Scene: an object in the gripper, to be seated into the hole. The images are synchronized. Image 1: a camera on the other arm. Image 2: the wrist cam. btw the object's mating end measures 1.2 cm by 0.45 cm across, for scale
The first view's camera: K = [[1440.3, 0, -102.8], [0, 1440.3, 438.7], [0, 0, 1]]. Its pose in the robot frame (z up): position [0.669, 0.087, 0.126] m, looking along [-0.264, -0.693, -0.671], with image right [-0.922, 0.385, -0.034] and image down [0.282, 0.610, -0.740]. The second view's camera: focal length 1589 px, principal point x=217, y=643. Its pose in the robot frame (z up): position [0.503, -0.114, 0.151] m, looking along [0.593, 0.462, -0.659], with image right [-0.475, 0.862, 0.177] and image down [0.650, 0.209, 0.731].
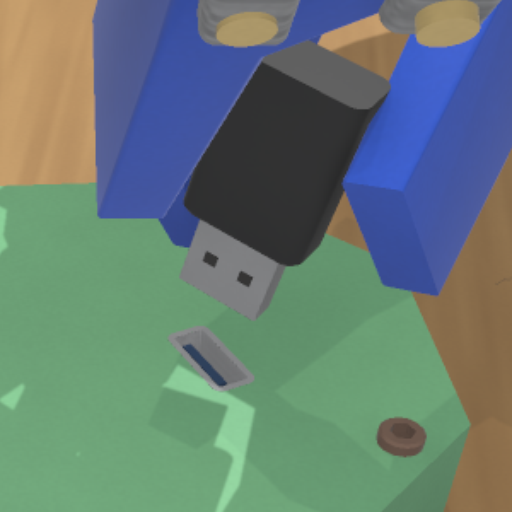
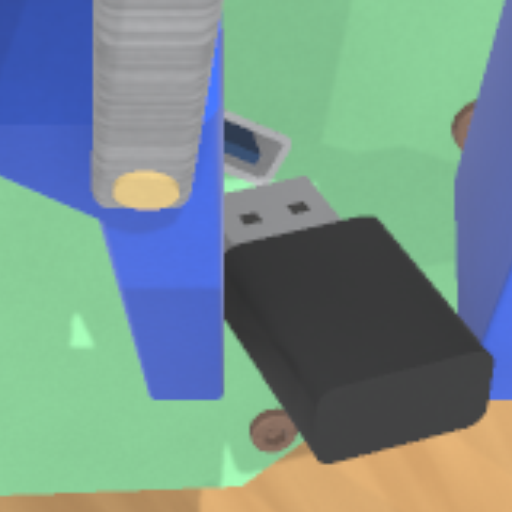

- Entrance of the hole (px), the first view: x=210, y=357
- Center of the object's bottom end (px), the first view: x=223, y=292
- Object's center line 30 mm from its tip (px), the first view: x=296, y=109
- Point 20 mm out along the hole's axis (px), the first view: x=227, y=240
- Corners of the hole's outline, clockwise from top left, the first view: x=173, y=338, x=202, y=329, x=248, y=378, x=219, y=387
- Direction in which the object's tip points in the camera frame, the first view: [-0.12, 0.66, 0.74]
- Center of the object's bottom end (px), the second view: x=253, y=204
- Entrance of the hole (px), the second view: x=226, y=142
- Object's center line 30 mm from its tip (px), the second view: x=374, y=368
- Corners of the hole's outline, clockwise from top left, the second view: x=187, y=103, x=284, y=143, x=263, y=179, x=167, y=140
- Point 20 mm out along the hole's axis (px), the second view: x=262, y=245
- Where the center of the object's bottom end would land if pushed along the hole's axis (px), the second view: x=232, y=144
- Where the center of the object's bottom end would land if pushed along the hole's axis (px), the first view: x=213, y=361

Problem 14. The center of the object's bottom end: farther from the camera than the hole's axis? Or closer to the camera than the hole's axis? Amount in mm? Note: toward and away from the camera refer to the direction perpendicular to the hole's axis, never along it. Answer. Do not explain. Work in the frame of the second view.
Farther, 1 mm

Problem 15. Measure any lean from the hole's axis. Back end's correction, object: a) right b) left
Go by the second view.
b

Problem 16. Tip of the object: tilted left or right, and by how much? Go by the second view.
Left by 11°

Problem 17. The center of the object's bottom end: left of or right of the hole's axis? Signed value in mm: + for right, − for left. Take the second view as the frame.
1

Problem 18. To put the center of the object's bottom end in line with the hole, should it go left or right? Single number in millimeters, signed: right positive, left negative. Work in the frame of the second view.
-1

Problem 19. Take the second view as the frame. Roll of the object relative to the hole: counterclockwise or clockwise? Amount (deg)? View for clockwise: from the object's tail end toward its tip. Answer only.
Counterclockwise, 29 degrees

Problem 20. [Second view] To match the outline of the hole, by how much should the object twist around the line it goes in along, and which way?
Clockwise, 29°.

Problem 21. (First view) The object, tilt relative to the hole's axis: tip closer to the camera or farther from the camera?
Farther

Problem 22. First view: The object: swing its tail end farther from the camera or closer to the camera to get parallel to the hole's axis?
Farther
